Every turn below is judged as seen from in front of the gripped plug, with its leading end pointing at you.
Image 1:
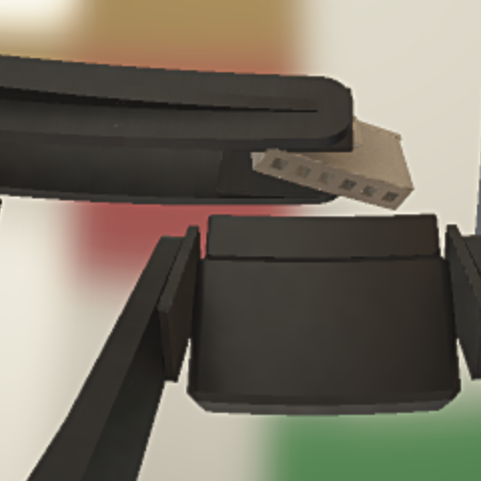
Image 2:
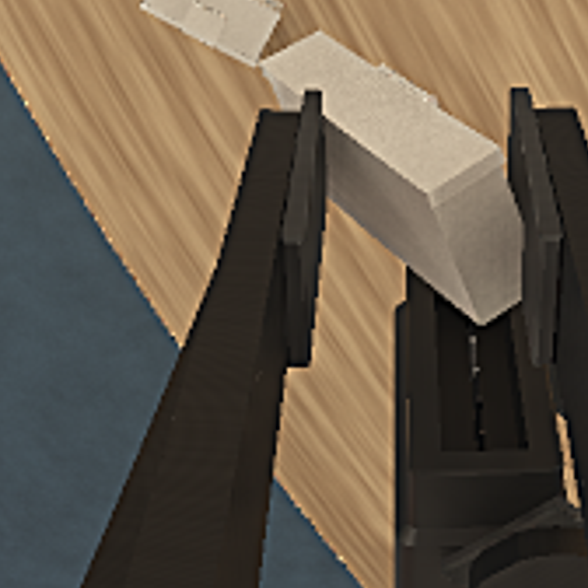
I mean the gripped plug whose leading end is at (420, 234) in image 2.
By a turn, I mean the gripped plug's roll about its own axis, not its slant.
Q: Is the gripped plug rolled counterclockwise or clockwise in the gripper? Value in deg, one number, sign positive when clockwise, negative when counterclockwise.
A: +31.1
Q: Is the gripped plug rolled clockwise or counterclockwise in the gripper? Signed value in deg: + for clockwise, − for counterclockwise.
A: +31.1
